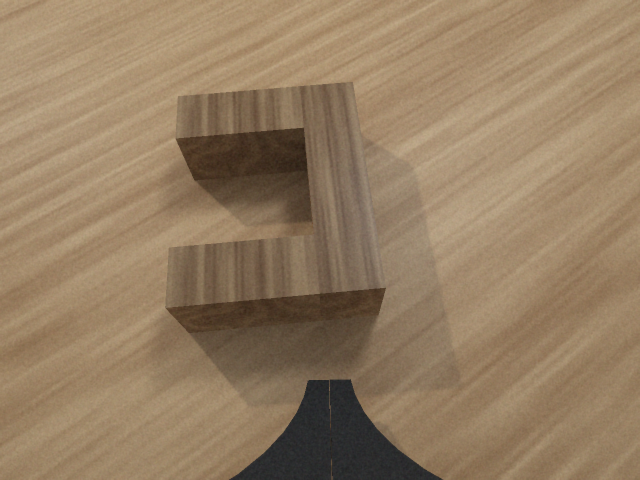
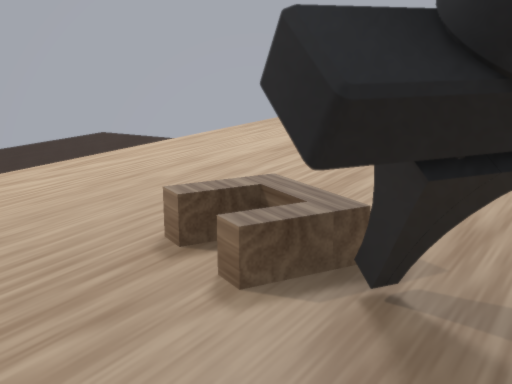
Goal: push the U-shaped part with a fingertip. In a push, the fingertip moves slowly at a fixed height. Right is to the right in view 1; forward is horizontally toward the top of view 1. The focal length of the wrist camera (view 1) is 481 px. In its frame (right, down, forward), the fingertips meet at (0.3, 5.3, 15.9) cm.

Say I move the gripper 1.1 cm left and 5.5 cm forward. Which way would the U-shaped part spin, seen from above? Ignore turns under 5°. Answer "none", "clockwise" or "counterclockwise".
none

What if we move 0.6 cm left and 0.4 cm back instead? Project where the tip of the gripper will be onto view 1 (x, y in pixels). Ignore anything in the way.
(310, 413)
